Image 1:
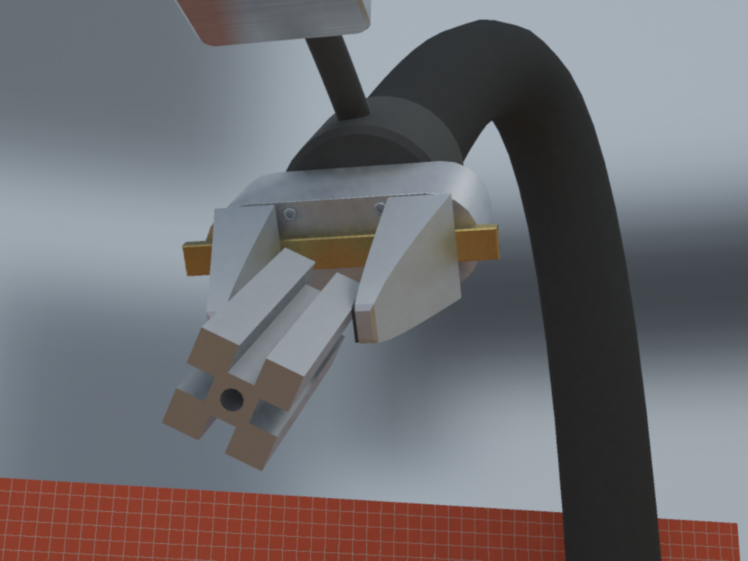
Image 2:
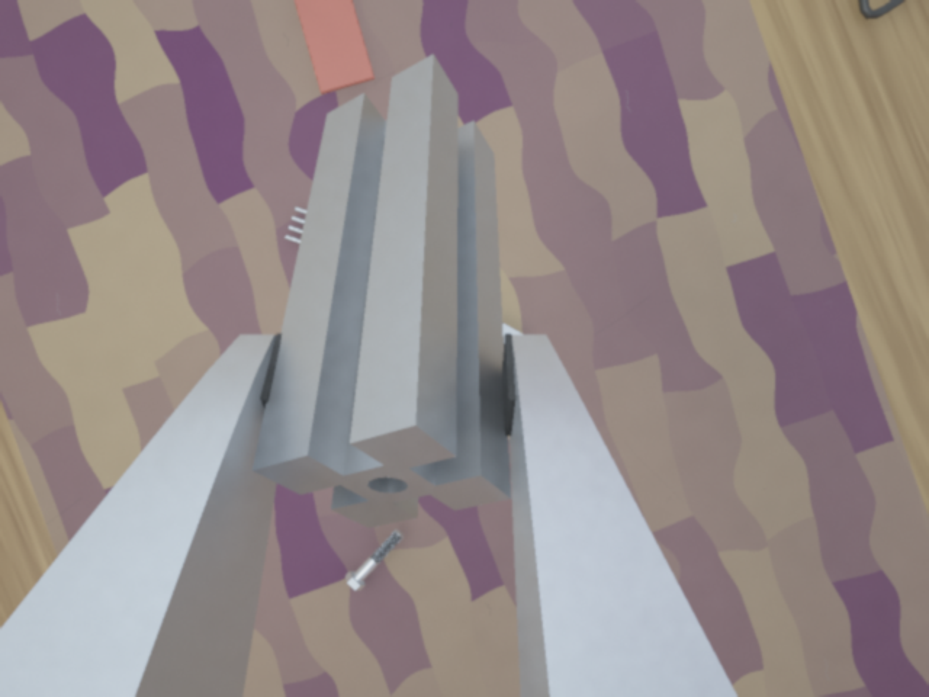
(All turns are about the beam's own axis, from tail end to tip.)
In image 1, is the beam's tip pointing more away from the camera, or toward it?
toward

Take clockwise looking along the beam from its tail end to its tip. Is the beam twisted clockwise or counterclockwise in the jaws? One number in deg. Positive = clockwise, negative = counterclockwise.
-29

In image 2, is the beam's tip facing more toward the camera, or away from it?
away
